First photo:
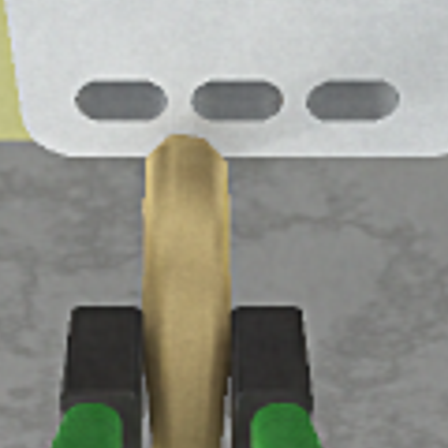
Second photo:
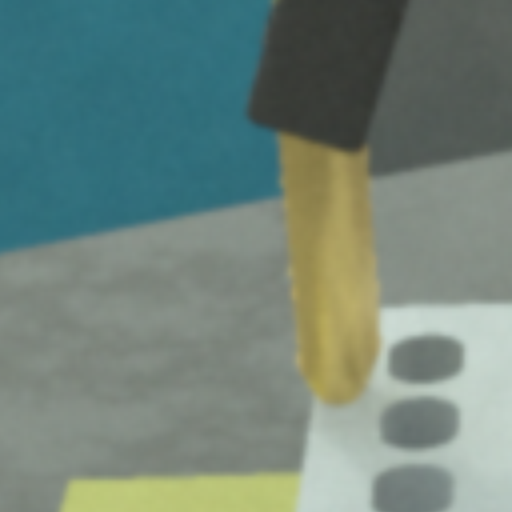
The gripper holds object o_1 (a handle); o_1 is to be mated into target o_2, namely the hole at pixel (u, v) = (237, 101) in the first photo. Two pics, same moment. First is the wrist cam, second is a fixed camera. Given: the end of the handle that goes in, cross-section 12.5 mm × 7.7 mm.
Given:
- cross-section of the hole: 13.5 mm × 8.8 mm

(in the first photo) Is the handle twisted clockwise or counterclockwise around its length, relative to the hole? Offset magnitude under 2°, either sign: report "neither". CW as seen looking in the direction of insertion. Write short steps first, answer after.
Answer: Across its leading end, its midline runs from [162, 141] to [210, 150]
Matched to the hole, that would run from [162, 146] to [211, 146]
So it's rolled about 14° clockwise
Final answer: Clockwise

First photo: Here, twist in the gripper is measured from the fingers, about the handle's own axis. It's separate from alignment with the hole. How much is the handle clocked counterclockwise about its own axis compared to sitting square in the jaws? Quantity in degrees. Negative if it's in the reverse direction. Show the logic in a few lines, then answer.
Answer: Across its leading end, its midline runs from [162, 141] to [210, 150]
Square in the fingers, that would run from [162, 146] to [211, 146]
So it's rolled about 14° clockwise
Final answer: -14

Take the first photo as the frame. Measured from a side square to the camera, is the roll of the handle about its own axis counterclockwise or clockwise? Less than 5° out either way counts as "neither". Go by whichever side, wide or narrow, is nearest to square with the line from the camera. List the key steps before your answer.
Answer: Across its leading end, its midline runs from [162, 141] to [210, 150]
Square to the camera, that would run from [162, 146] to [211, 146]
So it's rolled about 14° clockwise
Final answer: Clockwise

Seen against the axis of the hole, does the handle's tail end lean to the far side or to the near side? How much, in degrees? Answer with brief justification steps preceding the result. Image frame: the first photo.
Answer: If it were straight, the handle would be seen about 47° from end-on
It's seen about 47° from end-on
Its tail end leans 47 - 47 = 0°
Final answer: 0°

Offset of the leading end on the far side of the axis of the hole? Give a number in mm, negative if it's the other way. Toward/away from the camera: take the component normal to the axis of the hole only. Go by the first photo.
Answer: 8.6

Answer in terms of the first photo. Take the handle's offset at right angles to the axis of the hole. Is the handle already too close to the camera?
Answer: No
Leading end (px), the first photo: [186, 146]
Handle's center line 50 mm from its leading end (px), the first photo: [186, 432]
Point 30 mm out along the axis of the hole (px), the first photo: [242, 264]
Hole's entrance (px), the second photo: [419, 422]
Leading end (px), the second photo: [343, 391]
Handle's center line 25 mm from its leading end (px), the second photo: [326, 179]
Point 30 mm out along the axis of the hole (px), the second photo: [401, 164]
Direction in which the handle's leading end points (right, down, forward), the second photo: [0.04, 0.84, 0.54]
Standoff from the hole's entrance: 0.7 mm
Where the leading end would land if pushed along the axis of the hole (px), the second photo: [344, 396]
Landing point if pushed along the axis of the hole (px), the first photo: [186, 142]

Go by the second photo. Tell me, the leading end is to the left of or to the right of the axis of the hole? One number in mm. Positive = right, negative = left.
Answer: -8.2

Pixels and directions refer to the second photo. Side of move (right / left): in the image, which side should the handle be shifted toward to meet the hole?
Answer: Right
